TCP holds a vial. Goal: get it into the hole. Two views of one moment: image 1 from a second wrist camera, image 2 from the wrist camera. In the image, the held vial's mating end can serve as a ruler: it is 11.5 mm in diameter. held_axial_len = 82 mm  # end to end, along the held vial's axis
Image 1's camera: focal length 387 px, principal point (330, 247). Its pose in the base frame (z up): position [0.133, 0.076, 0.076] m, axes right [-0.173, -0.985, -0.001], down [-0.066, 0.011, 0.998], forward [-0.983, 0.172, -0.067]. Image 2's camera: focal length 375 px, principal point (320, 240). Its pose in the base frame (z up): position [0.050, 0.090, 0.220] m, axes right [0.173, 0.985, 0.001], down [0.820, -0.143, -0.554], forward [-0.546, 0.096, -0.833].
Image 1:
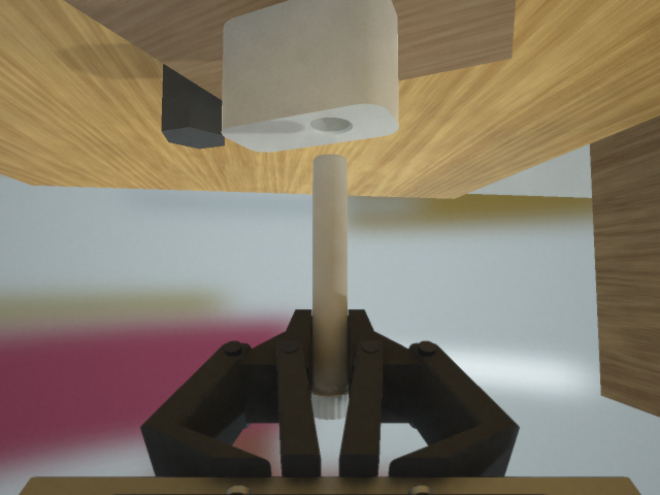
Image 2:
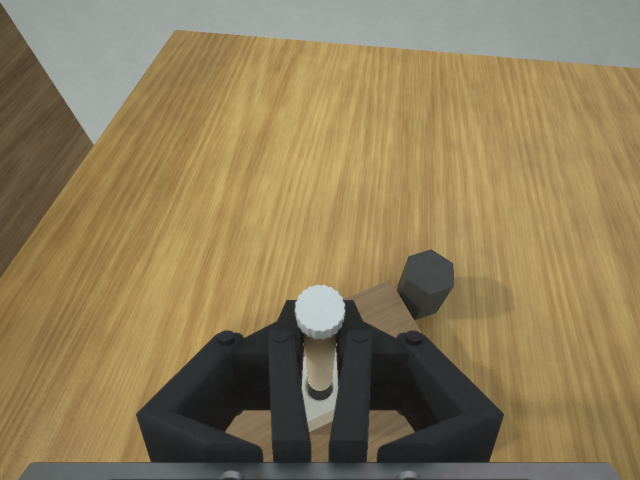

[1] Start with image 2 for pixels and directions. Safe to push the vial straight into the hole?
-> Yes. It's lined up and straight, so guide it straight in.
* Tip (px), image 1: (330, 158)
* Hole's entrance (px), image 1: (330, 126)
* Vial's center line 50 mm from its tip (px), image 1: (330, 309)
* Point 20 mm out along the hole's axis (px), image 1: (330, 185)
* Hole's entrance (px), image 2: (319, 385)
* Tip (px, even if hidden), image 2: (319, 378)
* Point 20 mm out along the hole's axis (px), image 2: (319, 374)
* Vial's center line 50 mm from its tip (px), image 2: (319, 343)
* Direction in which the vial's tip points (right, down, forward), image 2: [0.00, 0.56, 0.83]
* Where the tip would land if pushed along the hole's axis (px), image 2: (319, 383)
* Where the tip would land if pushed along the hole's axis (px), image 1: (330, 127)
